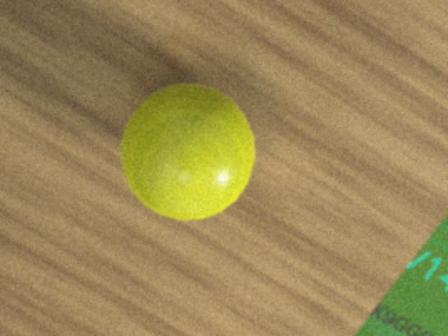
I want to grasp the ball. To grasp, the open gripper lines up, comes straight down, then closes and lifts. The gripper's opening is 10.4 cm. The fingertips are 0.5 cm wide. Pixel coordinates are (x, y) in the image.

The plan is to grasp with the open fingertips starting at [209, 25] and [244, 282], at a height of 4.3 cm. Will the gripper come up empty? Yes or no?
Yes
